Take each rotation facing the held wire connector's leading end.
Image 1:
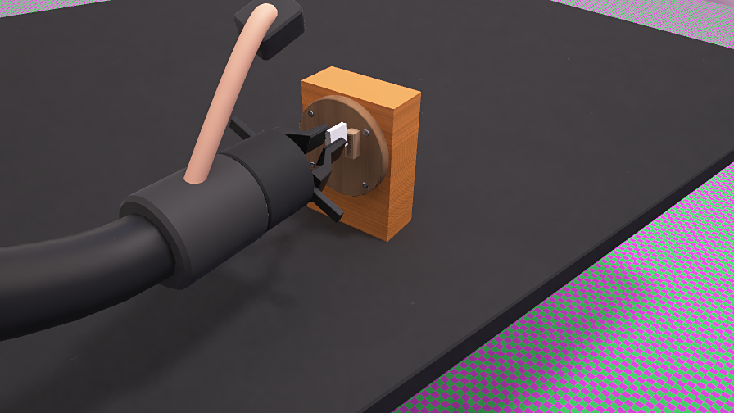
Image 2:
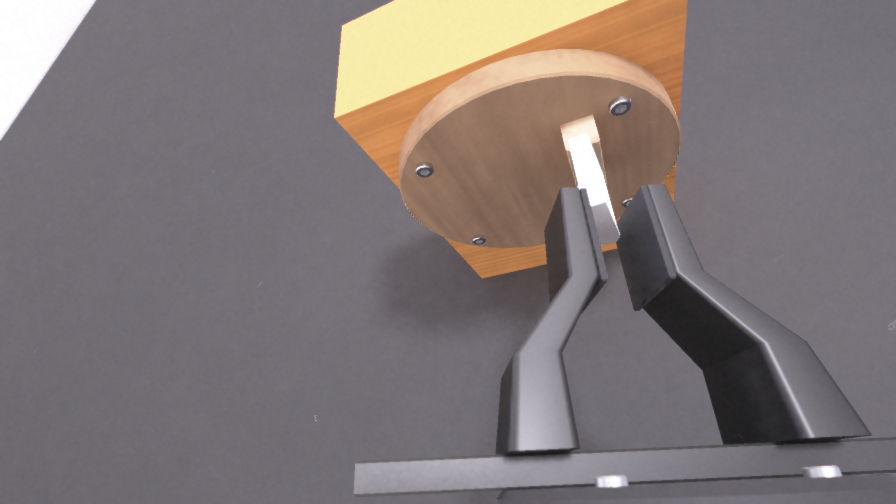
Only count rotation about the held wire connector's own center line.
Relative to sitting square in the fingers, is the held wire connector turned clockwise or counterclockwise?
clockwise
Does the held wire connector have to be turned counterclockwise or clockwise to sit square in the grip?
counterclockwise
